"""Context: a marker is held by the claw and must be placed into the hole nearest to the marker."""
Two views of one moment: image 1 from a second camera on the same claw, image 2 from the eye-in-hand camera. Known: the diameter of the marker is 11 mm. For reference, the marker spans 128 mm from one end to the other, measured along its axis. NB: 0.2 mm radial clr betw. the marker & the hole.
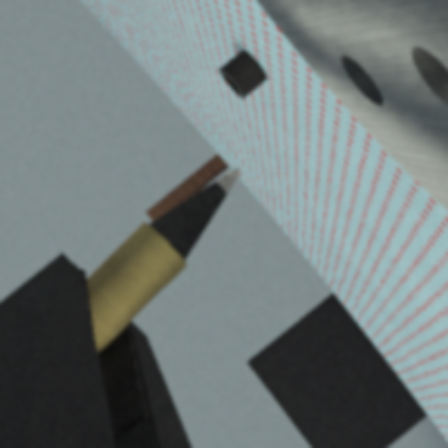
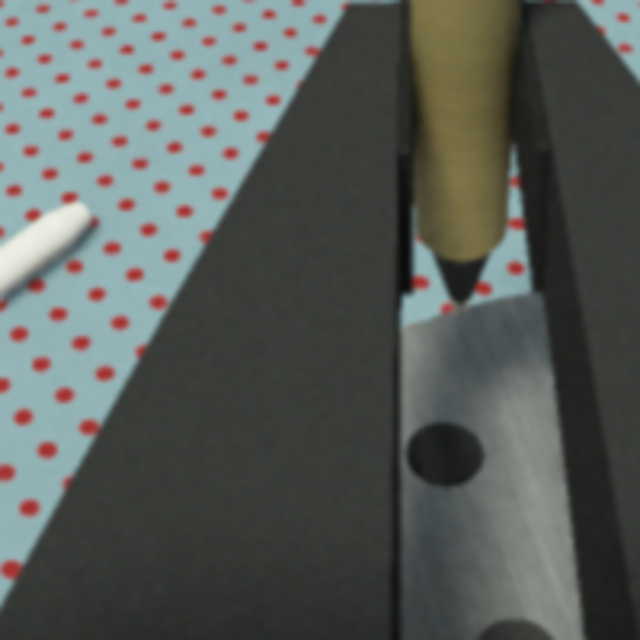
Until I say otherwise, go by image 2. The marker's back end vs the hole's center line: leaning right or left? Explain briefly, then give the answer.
Leading end at (460, 314)
50 mm back along its center line: (464, 34)
If it were straight, that would be at (496, 6)
The difference has a component of 28.1 px left
At about 9.64 px/mm, that's 28.1 / 9.64 = 2.9 mm
Its back end leans asin(2.9 / 50) = 3° that way, so its leading end points right
Answer: Left
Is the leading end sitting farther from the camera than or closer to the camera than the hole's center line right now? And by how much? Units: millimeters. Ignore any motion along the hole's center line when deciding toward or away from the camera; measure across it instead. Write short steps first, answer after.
Image 2: leading end at (460, 314), hole at (444, 454)
Image 1: leading end at (239, 169), hole at (362, 80)
Let g be the gap along the axis, d the offset away from image 2's camera, and s the offset to the right in image 2
s ≈ -0.3 mm
In image 2 it looks 18.4 mm out along the axis: 0.56 g + 0.83 d = 18.4
In image 1 it looks 27.5 mm out along the axis: 0.96 g + 0.23 d - 0.16 s = 27.5
Solving: g = 27.8 mm, d = 3.4 mm
Answer: Farther, 3.4 mm
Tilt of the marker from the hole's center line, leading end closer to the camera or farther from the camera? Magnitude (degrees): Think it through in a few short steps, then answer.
Leading end at (460, 314)
50 mm back along its center line: (464, 34)
If it were straight, that would be at (496, 6)
The difference has a component of 28.5 px closer to the camera
At about 5.84 px/mm, that's 28.5 / 5.84 = 4.9 mm
Its back end leans asin(4.9 / 50) = 6° that way, so its leading end points farther from the camera
Answer: Farther, 6°
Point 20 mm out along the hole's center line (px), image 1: (279, 148)
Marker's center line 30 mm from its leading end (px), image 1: (122, 286)
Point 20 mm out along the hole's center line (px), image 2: (455, 371)
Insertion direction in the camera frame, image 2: [-0.06, 0.79, 0.61]
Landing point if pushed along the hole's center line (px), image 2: (445, 435)
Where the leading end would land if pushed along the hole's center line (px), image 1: (353, 76)
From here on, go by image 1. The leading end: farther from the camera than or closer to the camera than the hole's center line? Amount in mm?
Farther, 3.0 mm
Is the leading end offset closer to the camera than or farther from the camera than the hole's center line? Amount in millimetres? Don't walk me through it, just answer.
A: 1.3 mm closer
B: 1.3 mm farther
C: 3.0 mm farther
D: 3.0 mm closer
C
